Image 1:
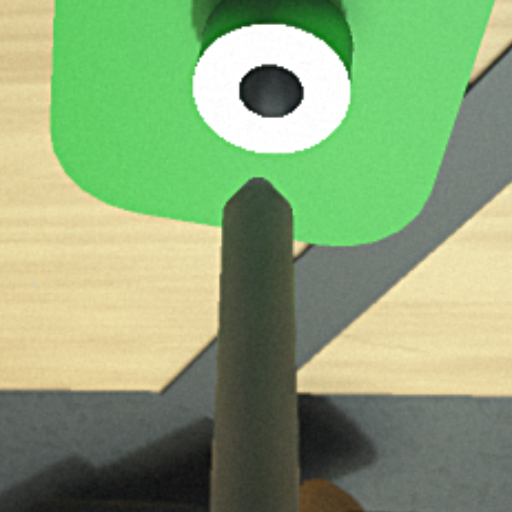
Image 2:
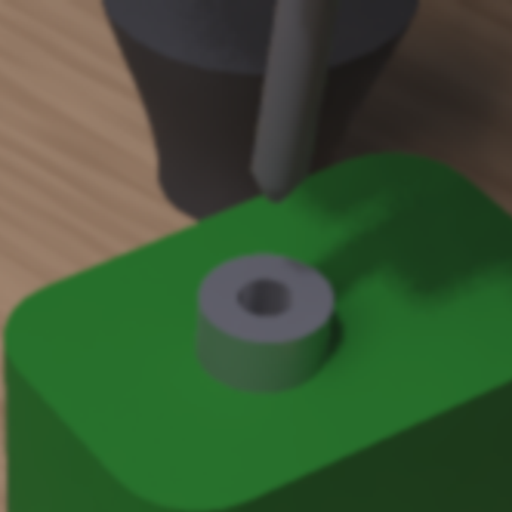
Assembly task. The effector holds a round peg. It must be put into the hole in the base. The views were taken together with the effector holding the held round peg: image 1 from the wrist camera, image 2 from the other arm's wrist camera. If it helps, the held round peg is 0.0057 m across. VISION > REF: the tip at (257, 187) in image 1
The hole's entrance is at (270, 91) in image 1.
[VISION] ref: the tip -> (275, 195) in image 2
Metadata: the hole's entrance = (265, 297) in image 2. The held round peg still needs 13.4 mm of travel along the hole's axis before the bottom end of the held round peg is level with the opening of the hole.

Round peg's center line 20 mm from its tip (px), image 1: (256, 371)
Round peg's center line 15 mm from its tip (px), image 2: (295, 76)
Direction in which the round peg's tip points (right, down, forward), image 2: [-0.01, 0.57, 0.82]
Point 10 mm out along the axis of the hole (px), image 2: (272, 222)
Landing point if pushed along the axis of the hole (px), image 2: (266, 298)
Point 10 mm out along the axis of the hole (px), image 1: (261, 161)
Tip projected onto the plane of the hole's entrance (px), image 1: (271, 91)

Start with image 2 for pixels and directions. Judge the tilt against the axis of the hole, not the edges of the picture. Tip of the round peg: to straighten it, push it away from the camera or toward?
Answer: Toward

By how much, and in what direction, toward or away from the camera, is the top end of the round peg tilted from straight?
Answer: 4° toward the camera

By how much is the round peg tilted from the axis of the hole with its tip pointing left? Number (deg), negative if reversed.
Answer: 3

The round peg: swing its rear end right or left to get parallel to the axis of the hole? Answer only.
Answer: Left
